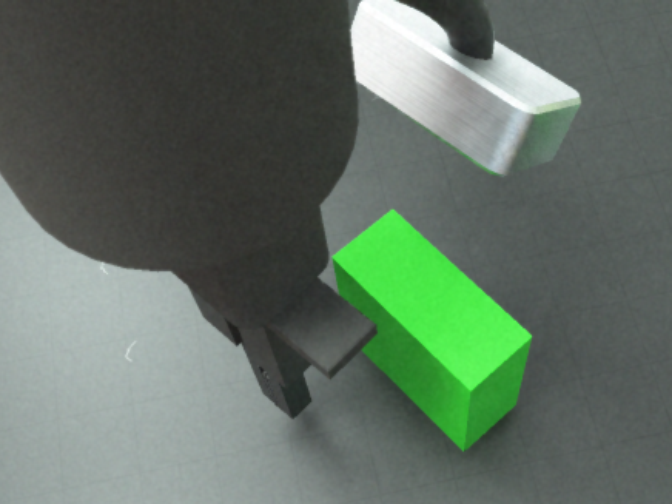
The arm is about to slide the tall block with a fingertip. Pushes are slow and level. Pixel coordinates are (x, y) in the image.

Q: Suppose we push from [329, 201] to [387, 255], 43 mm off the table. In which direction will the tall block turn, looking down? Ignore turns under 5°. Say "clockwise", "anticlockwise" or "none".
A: none
